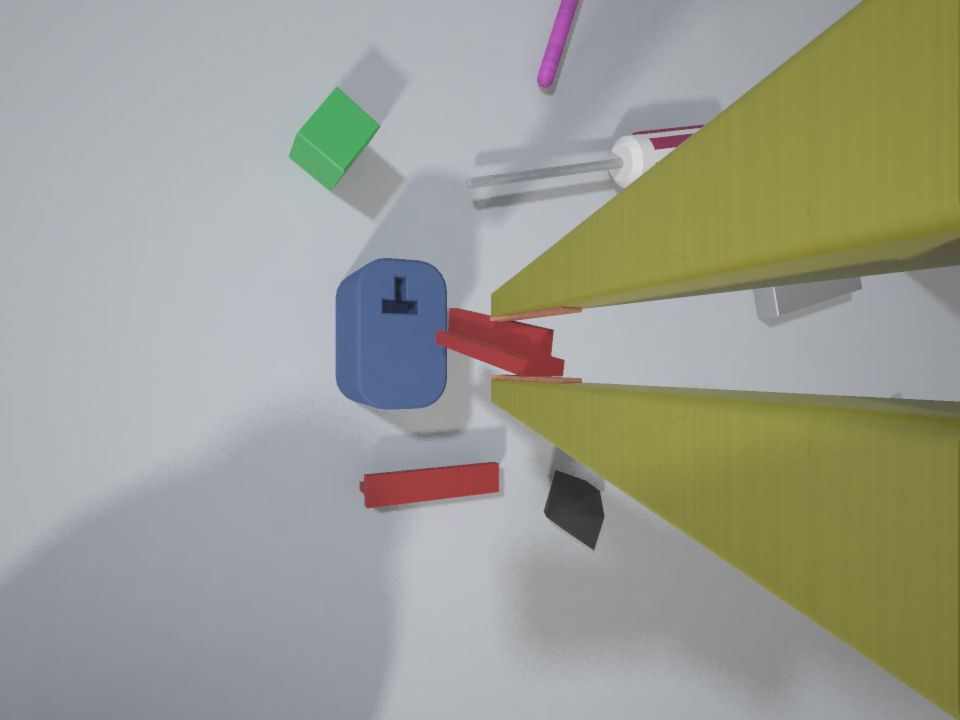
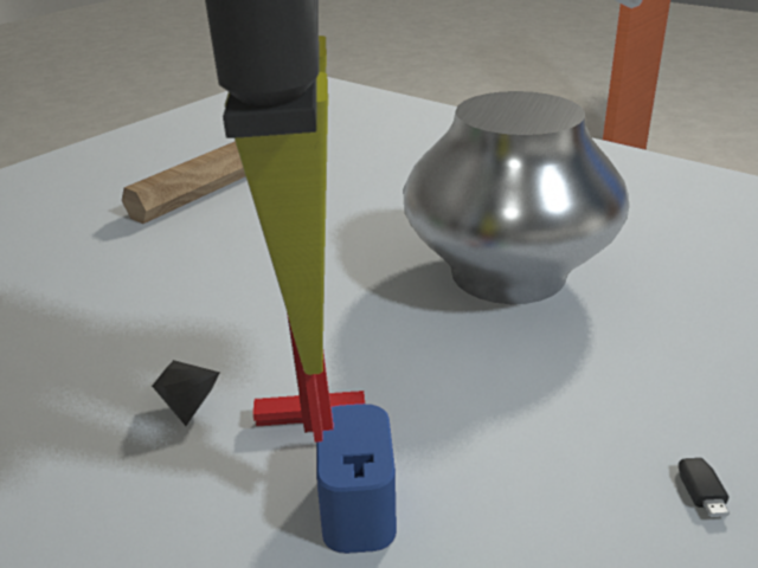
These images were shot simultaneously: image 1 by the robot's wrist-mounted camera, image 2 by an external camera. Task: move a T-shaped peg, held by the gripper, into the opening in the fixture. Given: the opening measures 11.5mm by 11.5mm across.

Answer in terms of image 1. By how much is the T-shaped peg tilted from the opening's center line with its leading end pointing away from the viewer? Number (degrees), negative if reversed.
0
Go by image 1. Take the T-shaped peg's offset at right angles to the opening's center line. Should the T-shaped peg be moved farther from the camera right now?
No
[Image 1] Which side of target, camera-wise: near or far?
Far.
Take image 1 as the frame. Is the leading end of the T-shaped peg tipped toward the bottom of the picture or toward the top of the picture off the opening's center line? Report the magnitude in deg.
Up, 11°
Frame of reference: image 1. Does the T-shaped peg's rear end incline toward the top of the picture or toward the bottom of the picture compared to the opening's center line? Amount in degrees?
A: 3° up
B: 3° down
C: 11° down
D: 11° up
C
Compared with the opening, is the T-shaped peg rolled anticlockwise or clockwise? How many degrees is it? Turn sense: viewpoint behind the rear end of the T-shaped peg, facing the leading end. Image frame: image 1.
0°
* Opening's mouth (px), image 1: (401, 295)
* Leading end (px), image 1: (452, 325)
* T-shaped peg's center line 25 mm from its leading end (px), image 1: (491, 337)
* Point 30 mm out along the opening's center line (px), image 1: (434, 283)
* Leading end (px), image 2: (318, 433)
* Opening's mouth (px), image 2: (358, 465)
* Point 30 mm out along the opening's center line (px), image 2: (354, 404)
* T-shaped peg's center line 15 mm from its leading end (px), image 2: (314, 399)
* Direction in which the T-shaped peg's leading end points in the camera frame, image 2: [0.09, 0.92, 0.37]
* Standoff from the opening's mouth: 8.2 mm
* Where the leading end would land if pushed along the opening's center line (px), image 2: (320, 449)
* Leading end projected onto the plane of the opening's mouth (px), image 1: (443, 327)
